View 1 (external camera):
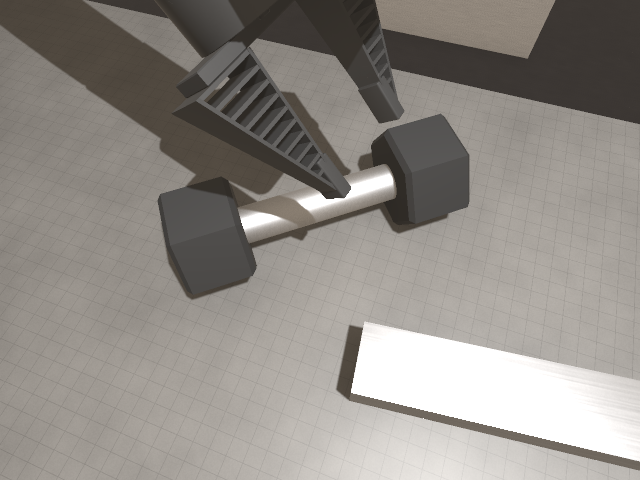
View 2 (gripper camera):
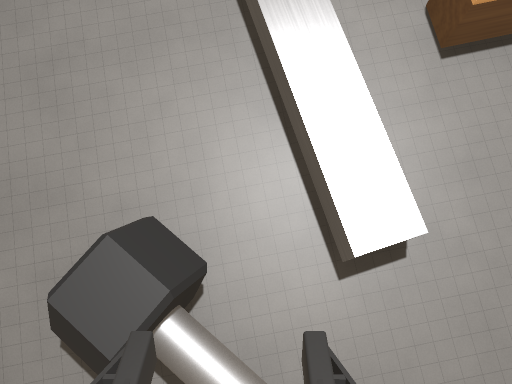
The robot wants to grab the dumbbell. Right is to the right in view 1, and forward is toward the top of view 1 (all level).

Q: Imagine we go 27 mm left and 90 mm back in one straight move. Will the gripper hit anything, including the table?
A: No.
